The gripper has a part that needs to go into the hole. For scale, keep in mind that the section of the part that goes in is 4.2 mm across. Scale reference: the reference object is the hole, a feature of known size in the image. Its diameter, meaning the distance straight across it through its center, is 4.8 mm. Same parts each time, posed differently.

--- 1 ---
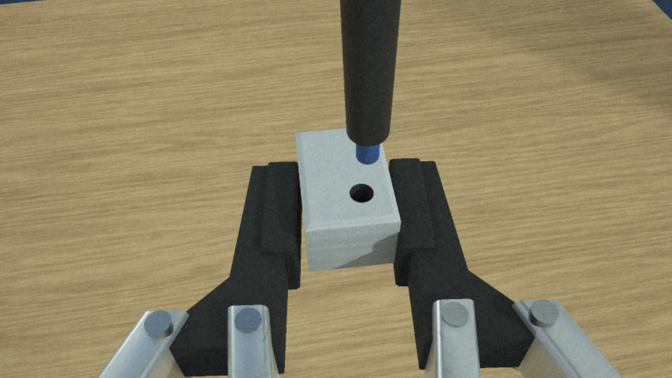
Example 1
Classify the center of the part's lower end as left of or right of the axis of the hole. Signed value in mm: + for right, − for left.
1

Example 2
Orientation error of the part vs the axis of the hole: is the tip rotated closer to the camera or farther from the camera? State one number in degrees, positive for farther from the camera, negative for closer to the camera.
7

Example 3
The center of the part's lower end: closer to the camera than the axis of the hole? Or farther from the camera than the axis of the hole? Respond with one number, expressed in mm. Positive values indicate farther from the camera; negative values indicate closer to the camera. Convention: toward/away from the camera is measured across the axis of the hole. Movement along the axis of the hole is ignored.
1

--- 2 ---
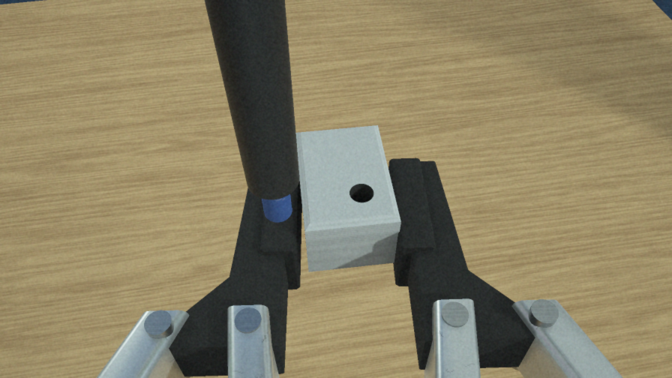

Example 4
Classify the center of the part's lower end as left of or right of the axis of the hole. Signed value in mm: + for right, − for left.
-14

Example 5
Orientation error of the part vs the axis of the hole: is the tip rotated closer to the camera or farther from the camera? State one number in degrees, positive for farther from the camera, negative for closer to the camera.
0

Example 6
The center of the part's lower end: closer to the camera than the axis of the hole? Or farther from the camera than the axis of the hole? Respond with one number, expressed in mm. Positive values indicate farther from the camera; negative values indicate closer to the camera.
-16

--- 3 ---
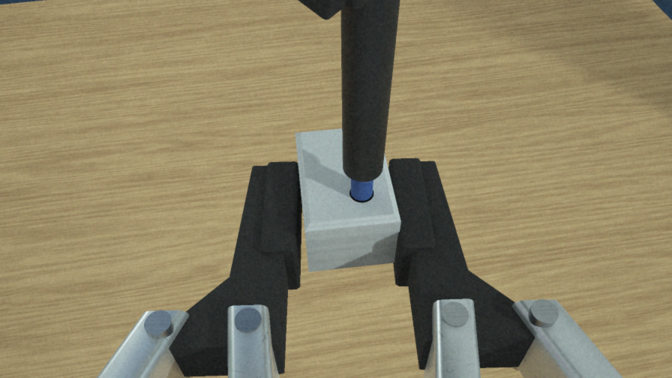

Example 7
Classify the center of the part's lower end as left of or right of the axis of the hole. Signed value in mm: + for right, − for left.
0

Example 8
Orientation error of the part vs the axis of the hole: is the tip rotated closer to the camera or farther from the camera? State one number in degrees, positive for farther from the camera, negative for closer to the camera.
0

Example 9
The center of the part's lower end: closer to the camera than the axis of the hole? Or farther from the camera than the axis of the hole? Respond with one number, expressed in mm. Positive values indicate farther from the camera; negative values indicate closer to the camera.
0

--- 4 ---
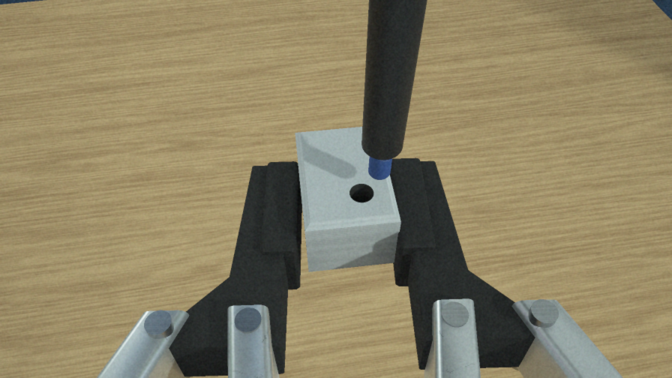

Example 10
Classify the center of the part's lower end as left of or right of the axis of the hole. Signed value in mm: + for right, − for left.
3

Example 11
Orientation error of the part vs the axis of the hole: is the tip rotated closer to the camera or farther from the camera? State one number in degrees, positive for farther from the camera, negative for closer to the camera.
1

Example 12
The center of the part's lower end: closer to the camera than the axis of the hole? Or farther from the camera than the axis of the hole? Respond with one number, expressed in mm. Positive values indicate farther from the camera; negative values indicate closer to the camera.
2

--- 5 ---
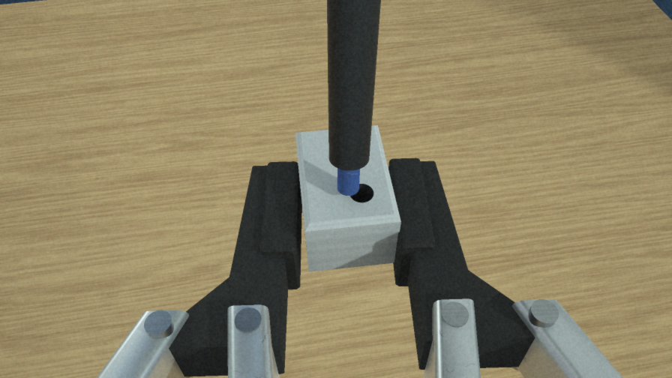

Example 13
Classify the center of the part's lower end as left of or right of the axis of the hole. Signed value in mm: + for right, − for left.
-3

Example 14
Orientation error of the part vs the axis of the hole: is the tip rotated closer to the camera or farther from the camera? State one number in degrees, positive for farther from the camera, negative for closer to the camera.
-9

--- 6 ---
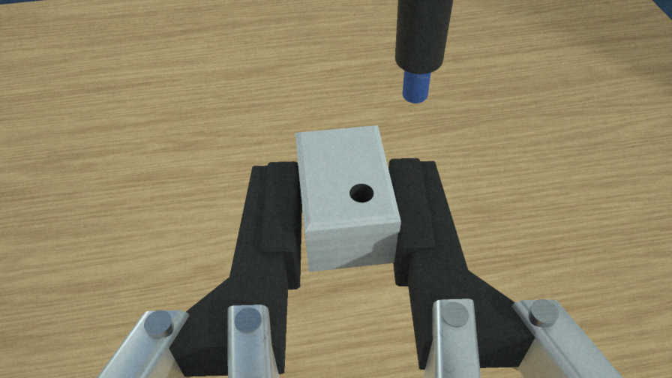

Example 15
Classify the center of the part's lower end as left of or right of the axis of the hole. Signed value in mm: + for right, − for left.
8

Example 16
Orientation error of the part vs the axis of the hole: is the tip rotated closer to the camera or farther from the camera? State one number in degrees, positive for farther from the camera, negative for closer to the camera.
2

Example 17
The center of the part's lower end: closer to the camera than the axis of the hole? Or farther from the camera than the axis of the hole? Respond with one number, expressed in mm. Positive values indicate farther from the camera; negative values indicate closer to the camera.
4

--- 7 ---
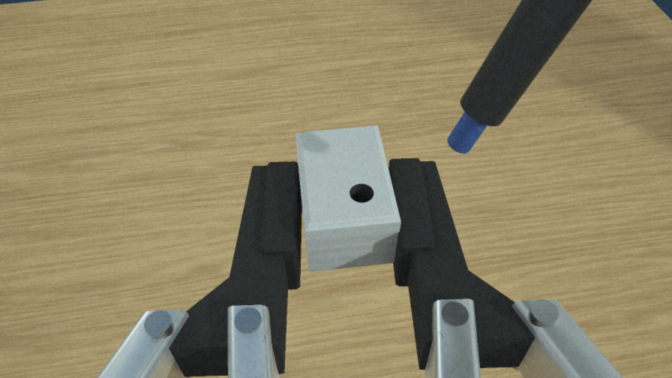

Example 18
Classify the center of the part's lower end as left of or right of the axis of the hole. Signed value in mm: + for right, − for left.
16

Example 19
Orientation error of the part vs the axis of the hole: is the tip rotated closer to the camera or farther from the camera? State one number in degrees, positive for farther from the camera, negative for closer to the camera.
-9

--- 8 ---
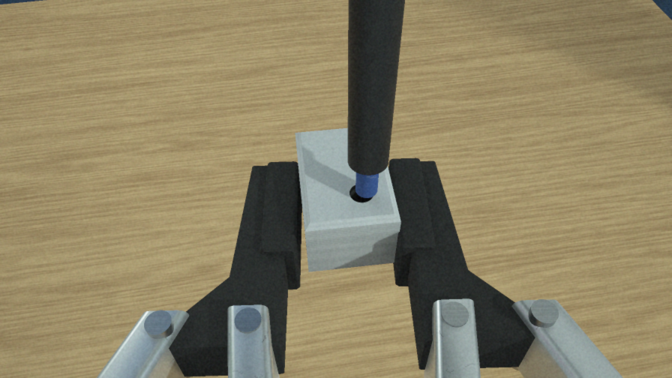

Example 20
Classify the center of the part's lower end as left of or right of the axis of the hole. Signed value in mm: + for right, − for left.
1

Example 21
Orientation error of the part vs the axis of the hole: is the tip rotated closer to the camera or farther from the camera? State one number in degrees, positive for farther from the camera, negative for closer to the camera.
-5

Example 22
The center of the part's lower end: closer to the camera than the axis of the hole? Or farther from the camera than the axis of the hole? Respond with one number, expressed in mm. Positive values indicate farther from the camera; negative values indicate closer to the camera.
-1
